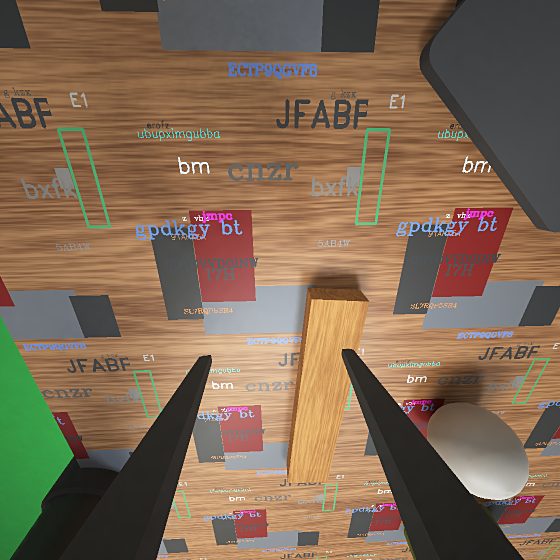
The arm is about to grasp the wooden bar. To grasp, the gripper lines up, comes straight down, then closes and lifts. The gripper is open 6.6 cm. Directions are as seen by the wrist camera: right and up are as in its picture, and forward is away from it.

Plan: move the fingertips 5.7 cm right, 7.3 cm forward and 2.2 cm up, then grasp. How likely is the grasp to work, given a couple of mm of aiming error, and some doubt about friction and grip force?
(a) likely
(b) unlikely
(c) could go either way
b

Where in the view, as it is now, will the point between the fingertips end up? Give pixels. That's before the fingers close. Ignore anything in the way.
(349, 299)

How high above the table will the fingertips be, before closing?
-1.2 cm
